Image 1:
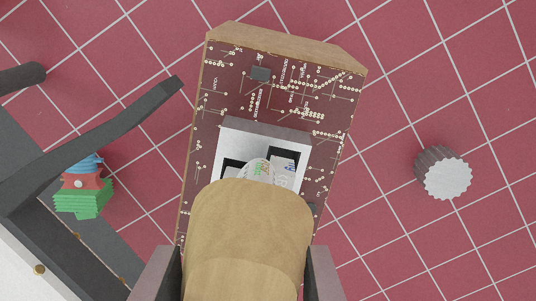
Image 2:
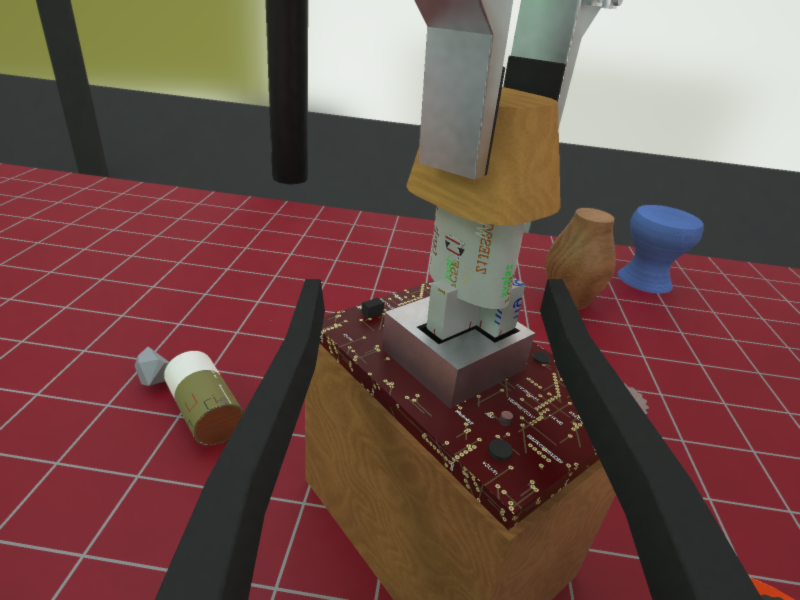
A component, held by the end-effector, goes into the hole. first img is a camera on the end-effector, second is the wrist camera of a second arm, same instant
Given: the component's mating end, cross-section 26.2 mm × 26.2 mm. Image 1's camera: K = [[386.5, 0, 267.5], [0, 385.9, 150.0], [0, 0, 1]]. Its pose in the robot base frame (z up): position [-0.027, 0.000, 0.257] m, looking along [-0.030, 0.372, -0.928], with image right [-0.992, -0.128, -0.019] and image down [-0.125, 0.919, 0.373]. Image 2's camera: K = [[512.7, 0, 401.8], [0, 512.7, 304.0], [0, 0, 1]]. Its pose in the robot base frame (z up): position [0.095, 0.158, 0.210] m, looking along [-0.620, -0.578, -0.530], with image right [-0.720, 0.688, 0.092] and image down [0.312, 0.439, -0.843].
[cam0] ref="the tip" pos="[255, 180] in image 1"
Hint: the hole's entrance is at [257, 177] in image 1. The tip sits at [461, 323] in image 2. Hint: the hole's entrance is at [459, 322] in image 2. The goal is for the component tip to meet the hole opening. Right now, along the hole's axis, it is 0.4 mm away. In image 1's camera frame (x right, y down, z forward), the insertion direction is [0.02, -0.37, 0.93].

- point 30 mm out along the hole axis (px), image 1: [253, 215]
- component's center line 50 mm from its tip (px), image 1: [245, 251]
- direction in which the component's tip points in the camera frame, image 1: [0.03, -0.35, 0.94]
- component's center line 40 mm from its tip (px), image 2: [478, 215]
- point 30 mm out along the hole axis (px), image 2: [473, 244]
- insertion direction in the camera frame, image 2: [-0.09, 0.84, 0.53]
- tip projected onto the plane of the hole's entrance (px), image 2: [461, 324]
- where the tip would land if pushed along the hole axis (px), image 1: [255, 179]
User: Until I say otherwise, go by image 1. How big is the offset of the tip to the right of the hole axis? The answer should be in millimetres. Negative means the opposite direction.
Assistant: -0.4
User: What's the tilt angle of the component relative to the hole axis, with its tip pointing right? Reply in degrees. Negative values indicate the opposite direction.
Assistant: 1
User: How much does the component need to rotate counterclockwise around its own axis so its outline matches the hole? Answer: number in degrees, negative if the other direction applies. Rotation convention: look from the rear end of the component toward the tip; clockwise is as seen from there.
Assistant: 0
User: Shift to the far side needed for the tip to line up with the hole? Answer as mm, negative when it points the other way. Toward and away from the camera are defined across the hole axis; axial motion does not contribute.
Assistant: -1.2
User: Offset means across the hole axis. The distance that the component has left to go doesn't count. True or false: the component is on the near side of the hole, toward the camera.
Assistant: False
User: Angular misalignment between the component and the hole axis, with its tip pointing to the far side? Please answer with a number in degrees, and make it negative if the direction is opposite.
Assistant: 1
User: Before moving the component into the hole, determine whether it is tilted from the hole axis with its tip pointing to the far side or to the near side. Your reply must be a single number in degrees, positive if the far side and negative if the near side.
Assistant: 1
